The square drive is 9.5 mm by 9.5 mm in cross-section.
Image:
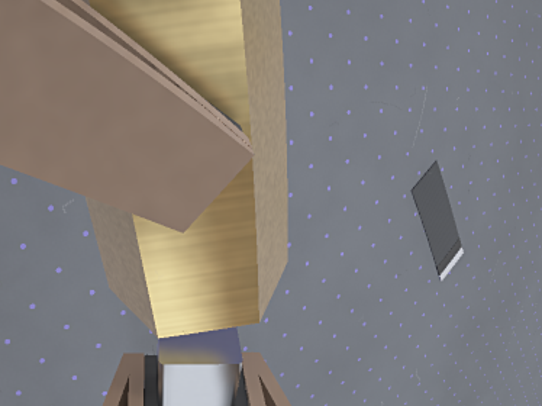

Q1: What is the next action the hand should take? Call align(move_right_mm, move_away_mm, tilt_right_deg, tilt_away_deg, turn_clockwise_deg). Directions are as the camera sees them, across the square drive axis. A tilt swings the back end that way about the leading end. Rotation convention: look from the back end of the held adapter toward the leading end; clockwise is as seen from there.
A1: align(0.4, 1.3, 9, 3, 2)
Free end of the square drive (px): [198, 335]
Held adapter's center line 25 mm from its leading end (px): [166, 39]
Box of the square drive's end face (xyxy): [157, 309, 243, 364]
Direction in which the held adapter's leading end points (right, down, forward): [0.14, 0.78, 0.61]
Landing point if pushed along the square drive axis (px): [194, 342]
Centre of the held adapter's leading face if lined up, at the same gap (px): [203, 270]
